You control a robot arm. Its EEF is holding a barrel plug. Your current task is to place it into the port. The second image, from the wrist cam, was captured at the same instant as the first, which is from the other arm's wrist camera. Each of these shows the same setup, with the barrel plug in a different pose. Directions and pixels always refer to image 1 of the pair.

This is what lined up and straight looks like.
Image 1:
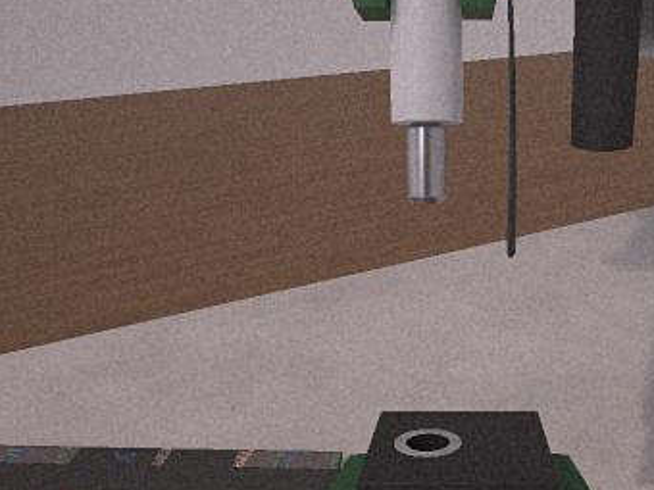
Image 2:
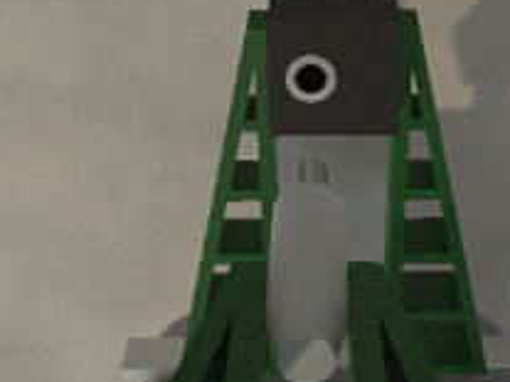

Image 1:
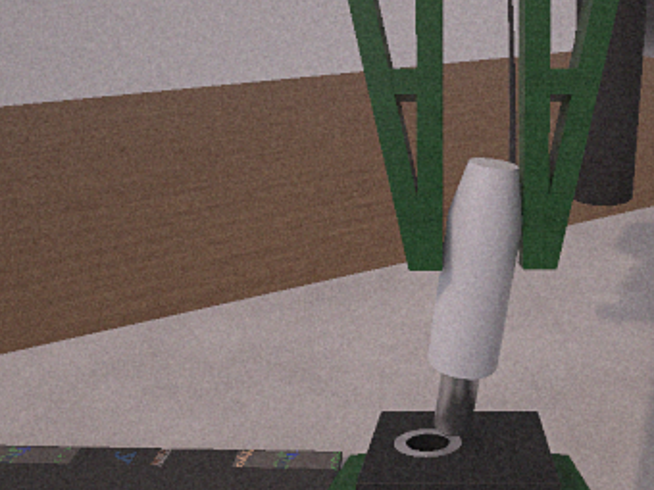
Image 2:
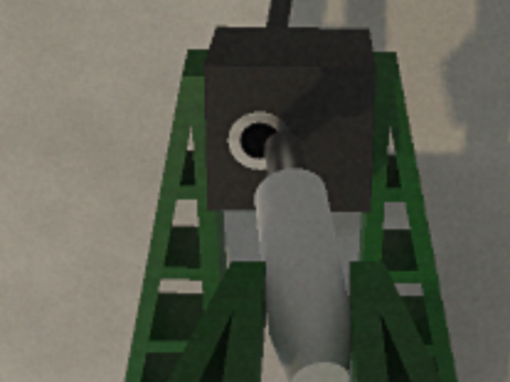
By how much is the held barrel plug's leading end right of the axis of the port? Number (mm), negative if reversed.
3.4
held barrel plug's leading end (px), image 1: (451, 429)

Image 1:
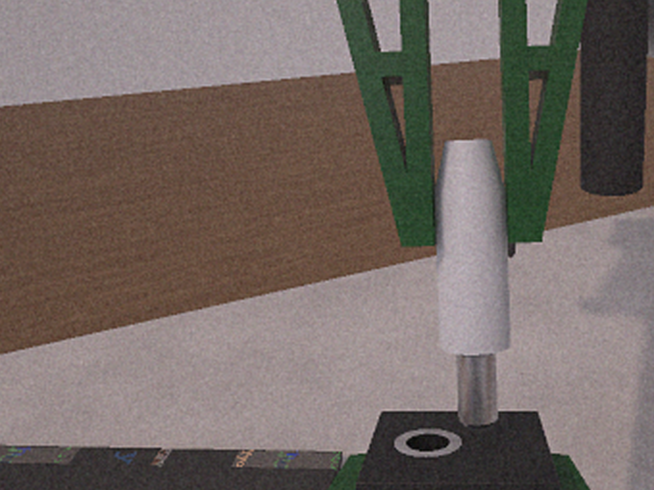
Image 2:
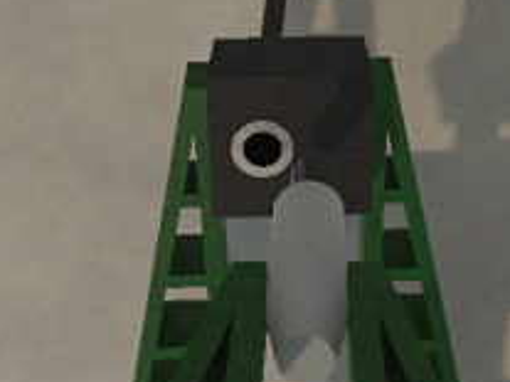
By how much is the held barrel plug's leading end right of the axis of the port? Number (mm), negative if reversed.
7.1
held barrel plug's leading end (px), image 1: (478, 423)

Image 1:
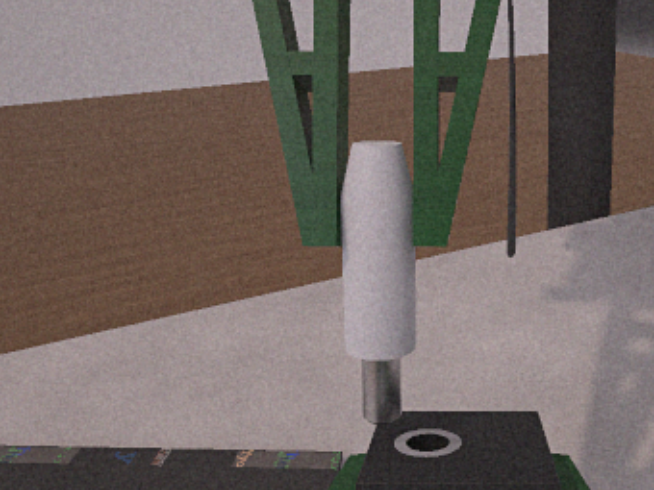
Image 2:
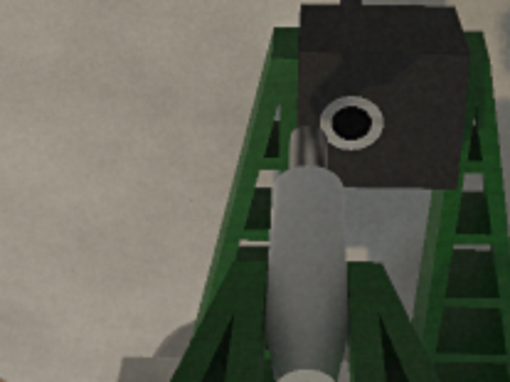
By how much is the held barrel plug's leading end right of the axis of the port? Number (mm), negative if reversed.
-6.4
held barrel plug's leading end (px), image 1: (382, 418)
